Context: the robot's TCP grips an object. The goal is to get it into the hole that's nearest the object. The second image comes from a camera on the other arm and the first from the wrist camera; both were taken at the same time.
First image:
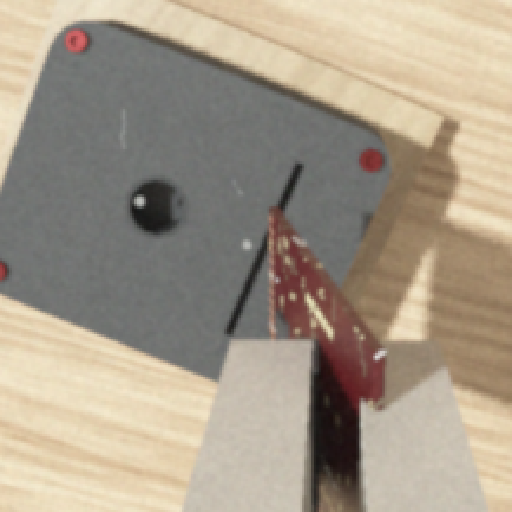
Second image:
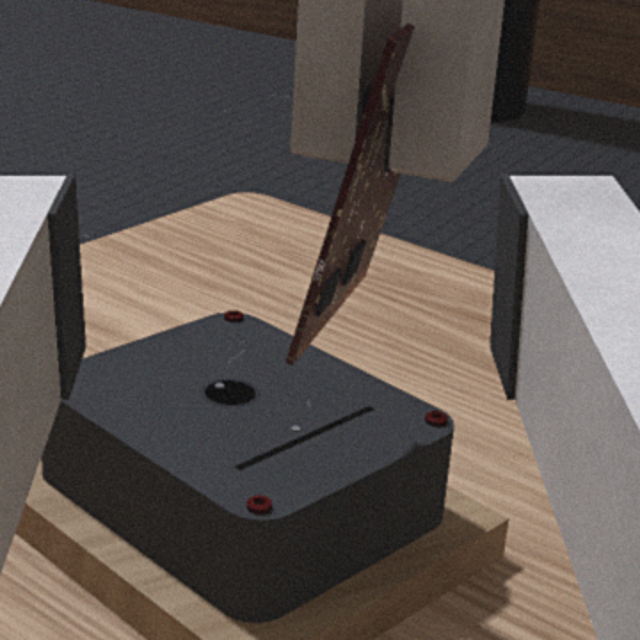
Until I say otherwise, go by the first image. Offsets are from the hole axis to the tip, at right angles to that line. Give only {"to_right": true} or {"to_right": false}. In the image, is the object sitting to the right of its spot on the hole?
{"to_right": true}
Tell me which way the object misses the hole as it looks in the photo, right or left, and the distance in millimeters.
Right, 4.1 millimeters
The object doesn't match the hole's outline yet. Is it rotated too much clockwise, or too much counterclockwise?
It's rotated too much counterclockwise.
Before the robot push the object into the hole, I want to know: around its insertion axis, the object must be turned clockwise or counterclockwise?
Clockwise
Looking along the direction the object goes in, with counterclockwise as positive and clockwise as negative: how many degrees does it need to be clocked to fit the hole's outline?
-23°
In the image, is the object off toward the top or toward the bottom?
Bottom
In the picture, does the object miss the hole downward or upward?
It misses downward in the picture.
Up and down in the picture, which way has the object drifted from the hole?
Down
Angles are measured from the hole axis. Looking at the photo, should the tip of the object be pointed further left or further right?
It should be pointed further right.
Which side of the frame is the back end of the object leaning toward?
Right
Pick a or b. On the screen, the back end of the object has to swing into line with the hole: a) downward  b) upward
b
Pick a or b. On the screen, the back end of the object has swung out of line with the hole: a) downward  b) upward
a
